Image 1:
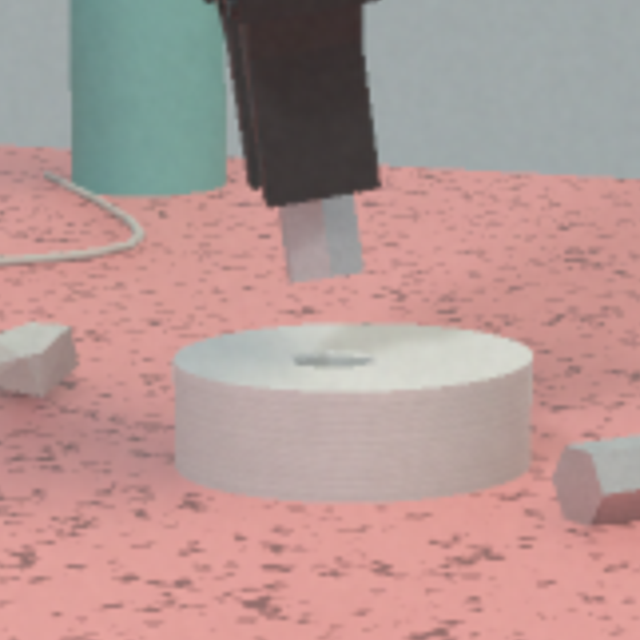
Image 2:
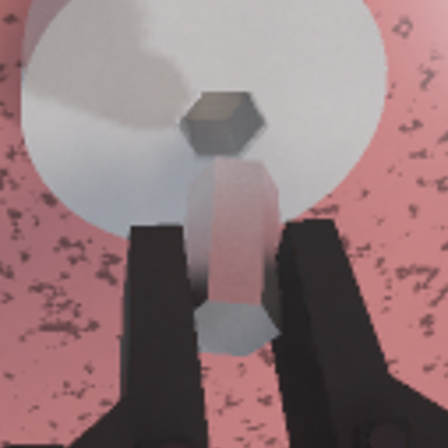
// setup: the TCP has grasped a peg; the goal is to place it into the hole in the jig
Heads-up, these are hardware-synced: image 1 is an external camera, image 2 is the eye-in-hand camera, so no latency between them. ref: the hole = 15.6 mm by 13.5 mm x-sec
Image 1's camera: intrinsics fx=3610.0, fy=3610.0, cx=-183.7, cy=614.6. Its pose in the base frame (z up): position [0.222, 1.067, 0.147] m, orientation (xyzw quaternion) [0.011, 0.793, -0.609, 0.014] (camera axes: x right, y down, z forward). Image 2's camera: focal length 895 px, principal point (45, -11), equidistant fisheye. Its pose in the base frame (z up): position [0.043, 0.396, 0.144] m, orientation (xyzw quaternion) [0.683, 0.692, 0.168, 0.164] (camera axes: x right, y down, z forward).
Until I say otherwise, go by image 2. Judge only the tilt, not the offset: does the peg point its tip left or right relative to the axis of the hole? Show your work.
Tip at (234, 187)
20 mm back along its center line: (230, 285)
If it were straight, that would be at (257, 275)
The difference has a component of 28.6 px left
At about 6.94 px/mm, that's 28.6 / 6.94 = 4.1 mm
Its rear end leans asin(4.1 / 20) = 12° that way, so its tip points right
So: right
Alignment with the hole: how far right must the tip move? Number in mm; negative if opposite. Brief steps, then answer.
Tip at (234, 187), hole at (222, 126)
Gap along the axis ≈ 14.8 mm
Pushed straight in, it lands at (219, 133)
Its miss has a component of 4.2 px left
Scale that way ≈ 5.75 px/mm
Offset = 4.2 / 5.75 = 0.7 mm
So: 0.7
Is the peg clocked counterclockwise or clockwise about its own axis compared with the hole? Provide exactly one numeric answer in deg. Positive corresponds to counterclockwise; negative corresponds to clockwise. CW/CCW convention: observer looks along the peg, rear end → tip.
1
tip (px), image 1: (326, 278)
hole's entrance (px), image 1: (334, 359)
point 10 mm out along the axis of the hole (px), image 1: (334, 304)
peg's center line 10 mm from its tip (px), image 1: (318, 222)
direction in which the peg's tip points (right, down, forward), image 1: [0.15, 0.99, 0.08]
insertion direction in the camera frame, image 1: [0.04, 0.97, 0.26]
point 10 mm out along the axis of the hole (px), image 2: (231, 162)
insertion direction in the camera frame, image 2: [0.00, -0.46, 0.89]
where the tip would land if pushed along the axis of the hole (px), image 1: (326, 359)
